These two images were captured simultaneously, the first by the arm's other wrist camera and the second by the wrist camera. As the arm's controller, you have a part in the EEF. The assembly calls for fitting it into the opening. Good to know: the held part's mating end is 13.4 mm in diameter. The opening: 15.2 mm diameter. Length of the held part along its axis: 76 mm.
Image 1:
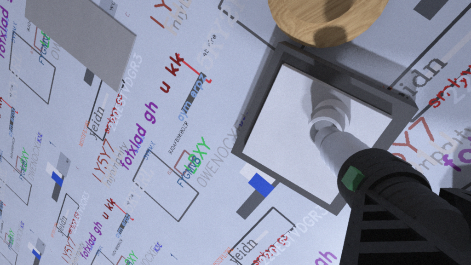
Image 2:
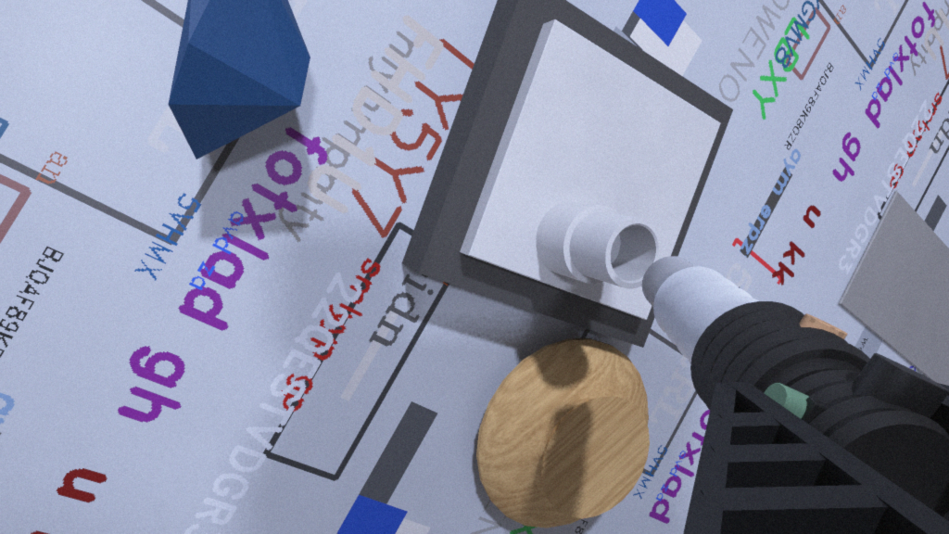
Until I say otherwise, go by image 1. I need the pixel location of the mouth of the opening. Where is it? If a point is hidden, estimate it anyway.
(323, 133)
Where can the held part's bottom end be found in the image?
(328, 139)
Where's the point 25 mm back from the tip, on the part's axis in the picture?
(347, 157)
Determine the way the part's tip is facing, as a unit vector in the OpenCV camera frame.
[0.00, -0.28, 0.96]
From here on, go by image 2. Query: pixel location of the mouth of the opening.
(635, 253)
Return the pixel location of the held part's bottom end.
(669, 282)
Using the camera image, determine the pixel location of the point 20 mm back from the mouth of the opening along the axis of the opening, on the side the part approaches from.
(690, 266)
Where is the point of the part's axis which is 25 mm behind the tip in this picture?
(710, 320)
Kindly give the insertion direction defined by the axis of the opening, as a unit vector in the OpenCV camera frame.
[-0.41, -0.18, 0.90]
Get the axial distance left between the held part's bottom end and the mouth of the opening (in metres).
0.0177
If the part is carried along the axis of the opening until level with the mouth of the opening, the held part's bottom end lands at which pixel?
(621, 269)
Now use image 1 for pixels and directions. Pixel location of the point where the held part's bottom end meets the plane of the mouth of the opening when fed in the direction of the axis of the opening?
(332, 127)
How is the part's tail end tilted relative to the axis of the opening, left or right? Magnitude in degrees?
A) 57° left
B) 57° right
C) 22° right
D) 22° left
C
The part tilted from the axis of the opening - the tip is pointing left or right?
Left
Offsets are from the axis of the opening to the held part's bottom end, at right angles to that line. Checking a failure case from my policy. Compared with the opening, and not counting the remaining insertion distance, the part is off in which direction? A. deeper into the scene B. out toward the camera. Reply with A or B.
B
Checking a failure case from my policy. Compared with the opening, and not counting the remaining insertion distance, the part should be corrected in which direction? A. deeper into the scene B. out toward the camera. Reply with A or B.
A
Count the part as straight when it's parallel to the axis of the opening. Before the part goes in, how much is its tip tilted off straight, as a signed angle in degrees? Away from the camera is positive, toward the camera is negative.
+12°
